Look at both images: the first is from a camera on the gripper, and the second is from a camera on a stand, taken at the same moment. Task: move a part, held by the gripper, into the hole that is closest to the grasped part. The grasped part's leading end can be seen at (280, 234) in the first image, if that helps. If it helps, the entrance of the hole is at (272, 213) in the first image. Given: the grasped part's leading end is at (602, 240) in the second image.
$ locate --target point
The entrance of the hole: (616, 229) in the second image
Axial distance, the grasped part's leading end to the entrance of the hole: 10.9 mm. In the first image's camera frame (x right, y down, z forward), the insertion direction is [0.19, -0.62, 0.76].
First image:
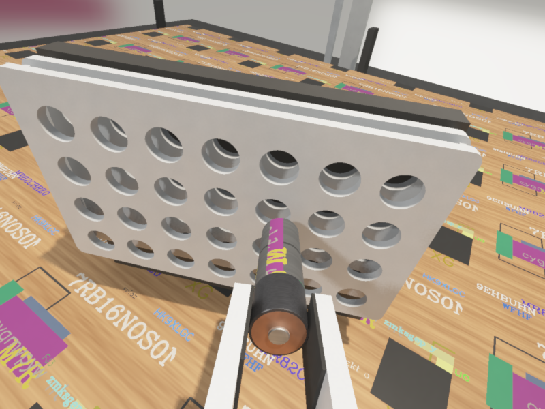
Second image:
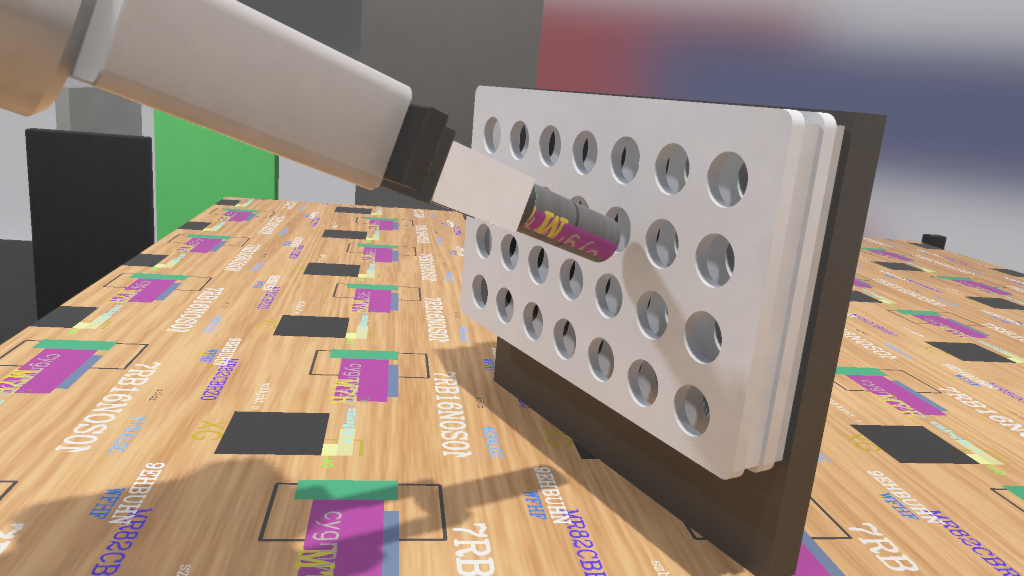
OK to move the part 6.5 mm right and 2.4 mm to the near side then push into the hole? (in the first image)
Not yet. That move goes the wrong way. Tilt the part's tail end 5° left and 19° to the far side, pivoting on its tip. Move the part 6.5 mm left and 2.4 mm to the near side. Then slide it straight in.
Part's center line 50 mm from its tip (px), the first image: (279, 300)
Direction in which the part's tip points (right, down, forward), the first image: [0.03, -0.36, 0.93]
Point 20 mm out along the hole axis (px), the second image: (575, 230)
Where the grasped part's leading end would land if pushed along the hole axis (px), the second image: (624, 239)
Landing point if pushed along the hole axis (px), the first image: (283, 219)
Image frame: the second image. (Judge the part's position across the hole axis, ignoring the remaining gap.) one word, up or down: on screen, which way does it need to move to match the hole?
up
